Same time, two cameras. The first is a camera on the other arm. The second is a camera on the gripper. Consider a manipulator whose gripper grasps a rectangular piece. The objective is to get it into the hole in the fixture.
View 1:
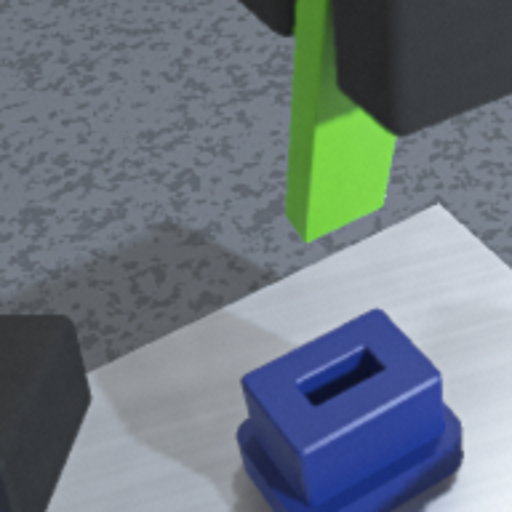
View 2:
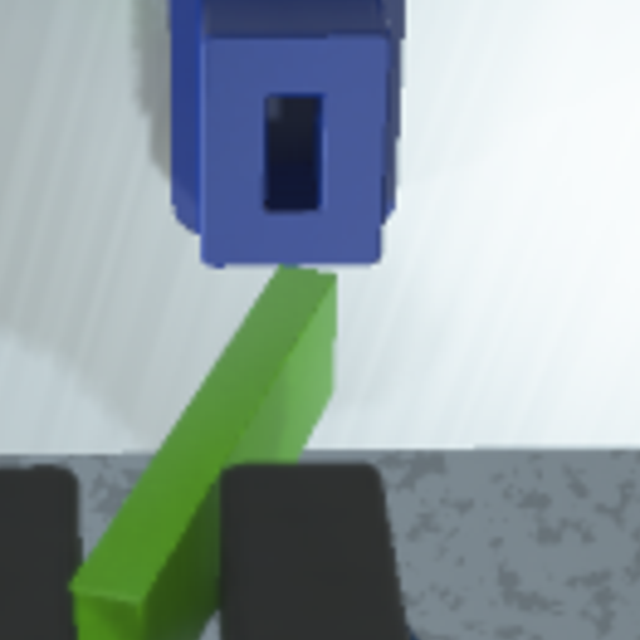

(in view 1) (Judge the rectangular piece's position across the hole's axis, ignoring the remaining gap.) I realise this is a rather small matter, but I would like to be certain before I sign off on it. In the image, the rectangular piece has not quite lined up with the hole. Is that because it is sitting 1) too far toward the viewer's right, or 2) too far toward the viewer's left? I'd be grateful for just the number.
1
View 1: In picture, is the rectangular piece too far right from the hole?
Yes
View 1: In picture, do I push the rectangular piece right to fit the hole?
No
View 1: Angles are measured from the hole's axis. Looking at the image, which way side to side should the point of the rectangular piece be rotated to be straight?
Right
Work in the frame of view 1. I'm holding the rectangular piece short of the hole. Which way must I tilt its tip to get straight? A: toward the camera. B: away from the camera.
A
